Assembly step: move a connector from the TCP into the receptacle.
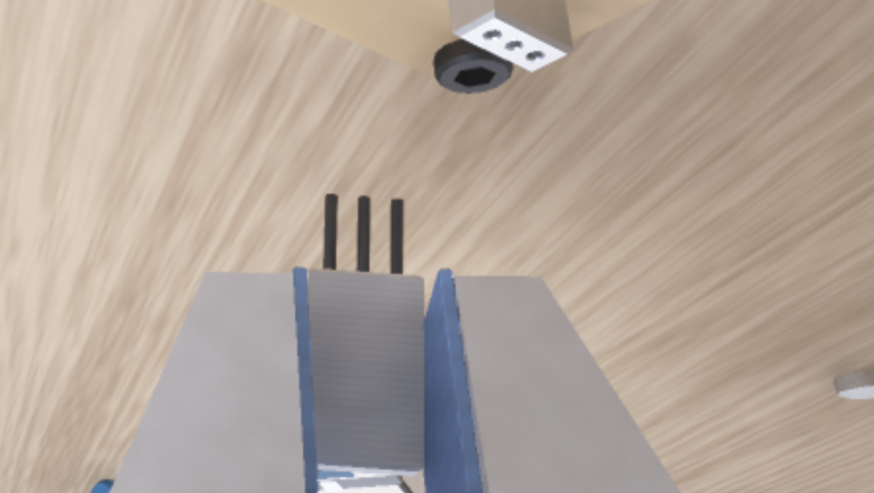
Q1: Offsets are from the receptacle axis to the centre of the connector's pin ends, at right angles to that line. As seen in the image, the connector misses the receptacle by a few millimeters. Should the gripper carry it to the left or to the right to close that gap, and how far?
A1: To the right, 12.6 mm
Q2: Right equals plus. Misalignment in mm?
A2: -12.6 mm
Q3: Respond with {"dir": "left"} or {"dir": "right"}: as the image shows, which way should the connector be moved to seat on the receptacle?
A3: {"dir": "right"}
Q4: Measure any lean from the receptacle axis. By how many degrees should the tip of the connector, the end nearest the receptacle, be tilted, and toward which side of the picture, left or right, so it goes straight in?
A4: 5° to the left
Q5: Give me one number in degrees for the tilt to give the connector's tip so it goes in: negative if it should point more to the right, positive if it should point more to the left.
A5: +5°
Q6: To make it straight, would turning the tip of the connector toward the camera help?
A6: No
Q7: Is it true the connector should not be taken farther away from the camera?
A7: Yes
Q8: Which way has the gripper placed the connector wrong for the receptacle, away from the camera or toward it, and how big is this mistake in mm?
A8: Away from the camera, 2.9 mm.
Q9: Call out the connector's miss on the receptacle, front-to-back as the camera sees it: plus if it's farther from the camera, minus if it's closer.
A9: +2.9 mm
